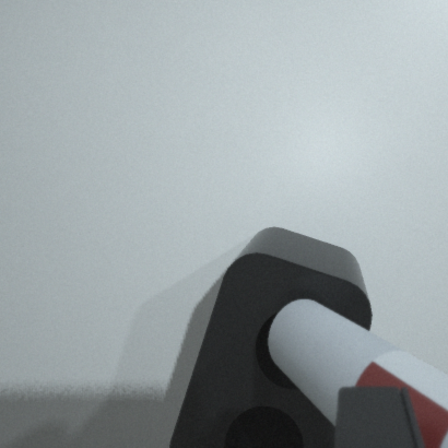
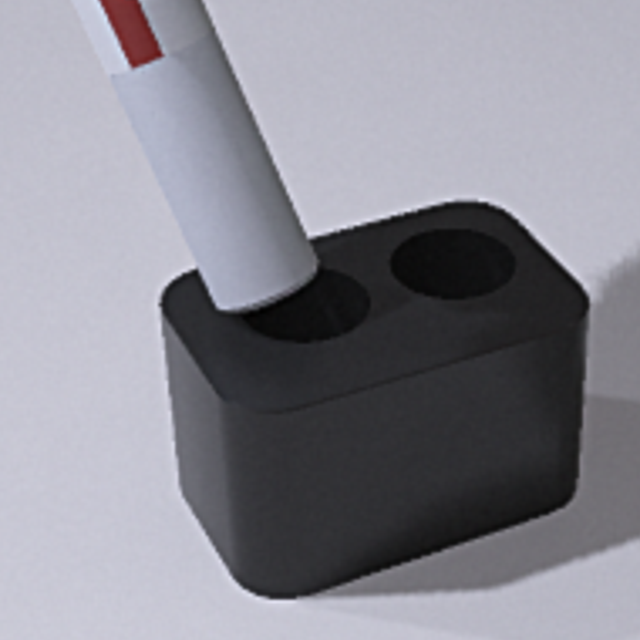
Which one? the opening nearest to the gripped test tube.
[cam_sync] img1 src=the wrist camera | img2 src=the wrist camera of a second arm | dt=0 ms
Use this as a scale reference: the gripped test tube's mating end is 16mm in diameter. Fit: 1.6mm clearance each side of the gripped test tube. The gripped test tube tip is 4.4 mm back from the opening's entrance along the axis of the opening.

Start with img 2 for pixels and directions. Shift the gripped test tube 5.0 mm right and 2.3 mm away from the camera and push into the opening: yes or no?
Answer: No. Swing the gripped test tube's back end 20 degrees right and 19 degrees toward the camera, pivoting on its tip. Then make that move, and slide it straight in.
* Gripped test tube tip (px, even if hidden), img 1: [299, 334]
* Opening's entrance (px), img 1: [294, 348]
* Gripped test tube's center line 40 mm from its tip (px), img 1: [406, 416]
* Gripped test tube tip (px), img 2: [269, 289]
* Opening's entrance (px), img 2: [305, 304]
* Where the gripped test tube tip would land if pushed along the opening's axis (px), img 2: [271, 314]
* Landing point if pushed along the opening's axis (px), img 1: [300, 326]
